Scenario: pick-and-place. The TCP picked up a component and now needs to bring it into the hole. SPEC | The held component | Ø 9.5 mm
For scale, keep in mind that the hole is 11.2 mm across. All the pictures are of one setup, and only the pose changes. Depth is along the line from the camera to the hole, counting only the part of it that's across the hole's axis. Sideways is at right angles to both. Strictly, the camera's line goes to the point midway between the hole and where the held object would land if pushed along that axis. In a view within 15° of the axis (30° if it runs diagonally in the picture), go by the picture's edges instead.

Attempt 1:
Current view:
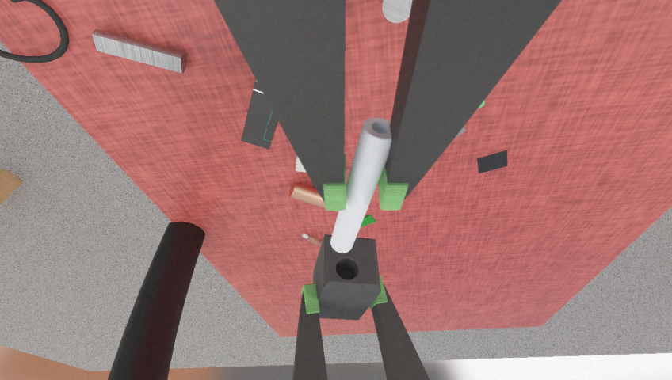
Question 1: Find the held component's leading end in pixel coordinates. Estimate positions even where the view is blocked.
[341, 242]
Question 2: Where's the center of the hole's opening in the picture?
[347, 268]
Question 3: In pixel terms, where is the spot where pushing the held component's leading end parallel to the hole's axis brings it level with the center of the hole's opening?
[332, 266]
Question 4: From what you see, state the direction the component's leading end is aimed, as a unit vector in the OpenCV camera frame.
[-0.15, 0.64, 0.75]

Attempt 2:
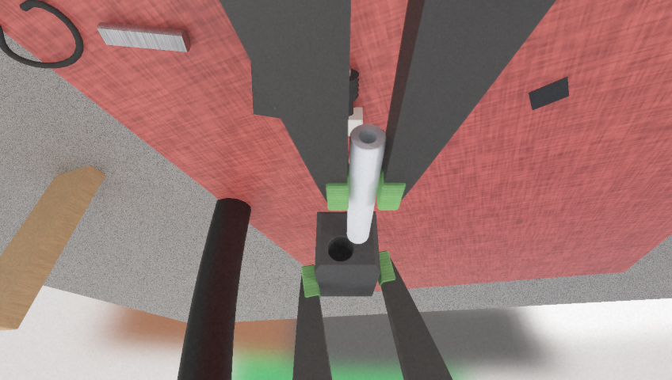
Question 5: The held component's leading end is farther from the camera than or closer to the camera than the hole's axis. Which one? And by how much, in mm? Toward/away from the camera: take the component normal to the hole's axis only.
6.2 mm farther
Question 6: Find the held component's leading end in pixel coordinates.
[357, 233]
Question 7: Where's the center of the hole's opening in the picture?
[340, 248]
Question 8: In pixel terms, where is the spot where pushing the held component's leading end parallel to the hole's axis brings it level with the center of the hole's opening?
[357, 236]
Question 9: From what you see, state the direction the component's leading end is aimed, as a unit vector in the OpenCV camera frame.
[0.02, 0.54, 0.84]

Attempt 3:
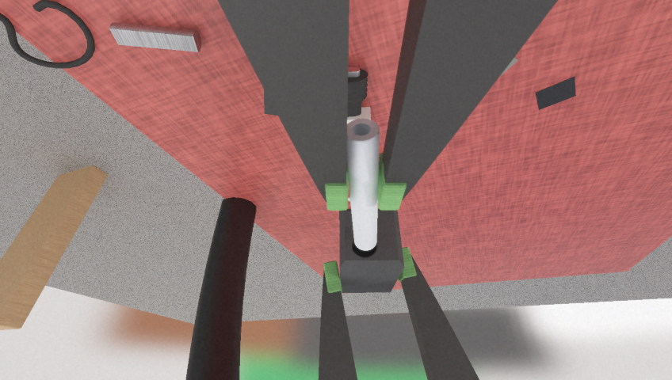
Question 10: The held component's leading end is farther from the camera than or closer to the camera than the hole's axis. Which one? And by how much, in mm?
0.1 mm closer
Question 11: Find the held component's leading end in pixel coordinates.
[365, 240]
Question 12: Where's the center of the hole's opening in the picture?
[364, 244]
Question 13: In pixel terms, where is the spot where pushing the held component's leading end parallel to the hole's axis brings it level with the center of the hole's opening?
[364, 244]
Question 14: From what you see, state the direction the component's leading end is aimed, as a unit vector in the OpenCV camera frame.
[0.09, 0.61, 0.78]

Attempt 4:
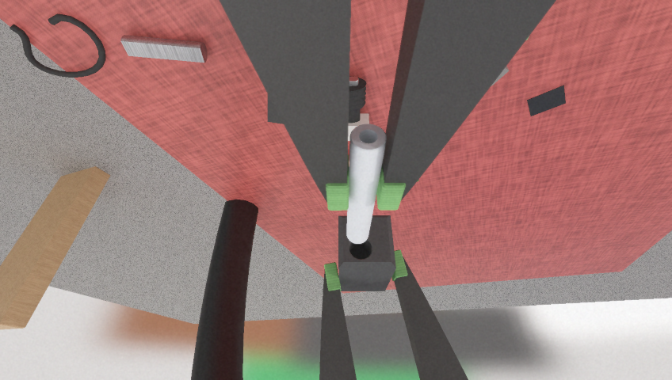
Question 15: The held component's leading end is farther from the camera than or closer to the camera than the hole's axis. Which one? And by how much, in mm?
1.9 mm closer
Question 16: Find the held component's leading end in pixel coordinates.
[357, 233]
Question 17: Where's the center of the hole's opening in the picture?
[360, 247]
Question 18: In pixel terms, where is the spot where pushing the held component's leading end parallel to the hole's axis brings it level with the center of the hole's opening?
[355, 250]
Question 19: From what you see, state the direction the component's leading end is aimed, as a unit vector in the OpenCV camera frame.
[0.02, 0.54, 0.84]
